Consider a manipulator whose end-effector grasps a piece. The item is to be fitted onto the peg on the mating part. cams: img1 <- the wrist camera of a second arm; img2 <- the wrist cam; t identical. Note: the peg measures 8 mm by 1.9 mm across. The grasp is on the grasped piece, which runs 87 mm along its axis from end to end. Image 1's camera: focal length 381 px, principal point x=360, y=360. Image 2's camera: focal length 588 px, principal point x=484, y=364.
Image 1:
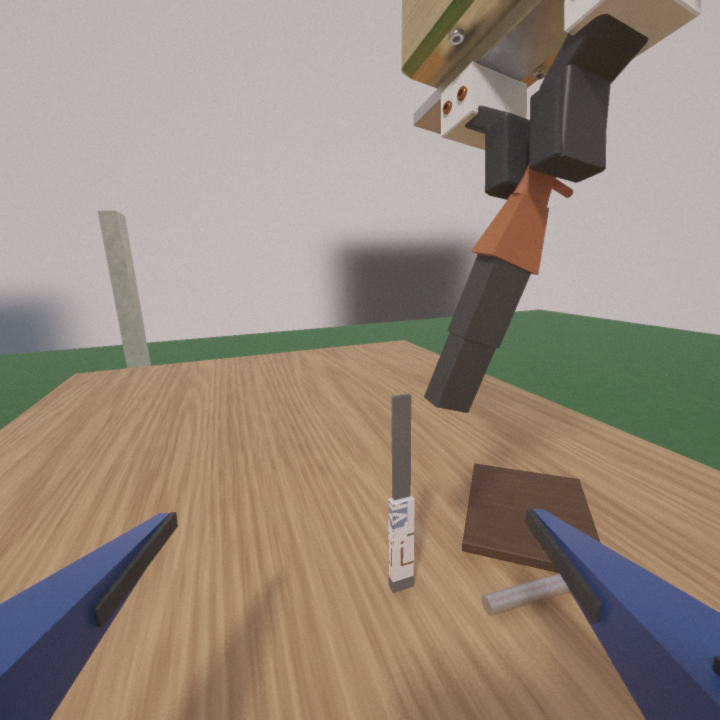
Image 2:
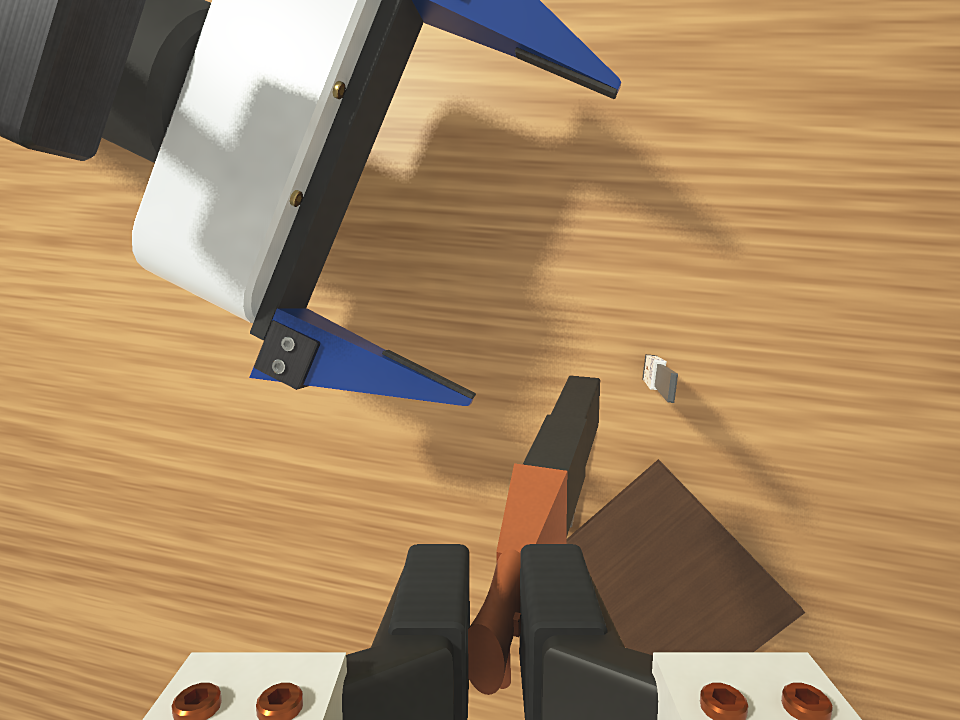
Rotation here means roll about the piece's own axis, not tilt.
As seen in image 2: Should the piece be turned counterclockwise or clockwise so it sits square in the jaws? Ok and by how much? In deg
3° clockwise
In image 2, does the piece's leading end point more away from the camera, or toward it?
away
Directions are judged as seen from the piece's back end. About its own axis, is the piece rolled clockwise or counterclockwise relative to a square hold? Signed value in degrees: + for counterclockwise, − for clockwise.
3
